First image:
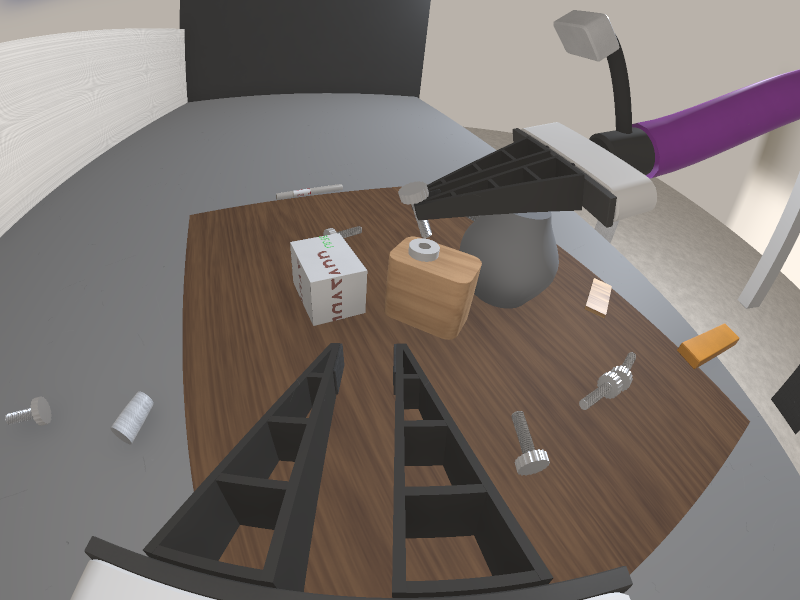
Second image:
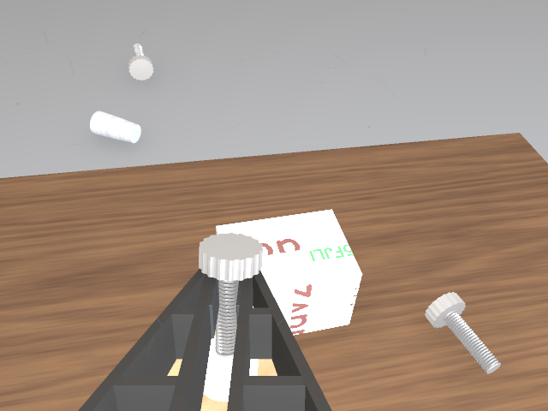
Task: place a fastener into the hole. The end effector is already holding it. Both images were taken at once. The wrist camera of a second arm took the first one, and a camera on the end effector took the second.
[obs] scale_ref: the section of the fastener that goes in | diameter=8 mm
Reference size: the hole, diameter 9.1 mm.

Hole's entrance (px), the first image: (424, 245)
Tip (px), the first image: (426, 234)
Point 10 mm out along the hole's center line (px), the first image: (426, 233)
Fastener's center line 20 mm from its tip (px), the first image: (419, 211)
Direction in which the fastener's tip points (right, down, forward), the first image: [0.29, 0.70, 0.65]
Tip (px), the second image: (227, 350)
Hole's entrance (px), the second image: (225, 361)
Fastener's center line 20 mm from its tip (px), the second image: (229, 297)
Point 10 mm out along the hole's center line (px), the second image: (225, 346)
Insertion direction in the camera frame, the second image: [-0.05, 0.72, 0.69]
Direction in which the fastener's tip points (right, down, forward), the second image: [-0.06, 0.93, 0.36]
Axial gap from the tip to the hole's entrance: 9 mm
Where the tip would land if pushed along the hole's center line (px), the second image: (227, 363)
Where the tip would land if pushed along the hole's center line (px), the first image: (425, 245)

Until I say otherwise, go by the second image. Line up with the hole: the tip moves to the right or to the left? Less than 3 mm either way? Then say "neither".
neither

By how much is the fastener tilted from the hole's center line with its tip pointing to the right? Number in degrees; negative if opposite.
-3

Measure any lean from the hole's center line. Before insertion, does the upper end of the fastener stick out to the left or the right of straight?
right

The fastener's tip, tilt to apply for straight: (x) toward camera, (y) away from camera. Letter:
y

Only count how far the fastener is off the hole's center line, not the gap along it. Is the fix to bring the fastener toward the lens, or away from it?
Away from the lens, 1 mm.

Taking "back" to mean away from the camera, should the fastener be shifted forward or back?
back

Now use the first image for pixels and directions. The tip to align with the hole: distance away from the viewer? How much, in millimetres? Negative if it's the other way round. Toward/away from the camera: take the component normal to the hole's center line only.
-1

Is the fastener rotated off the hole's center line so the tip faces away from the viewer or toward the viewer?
Away

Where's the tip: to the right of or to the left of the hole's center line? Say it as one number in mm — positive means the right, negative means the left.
0
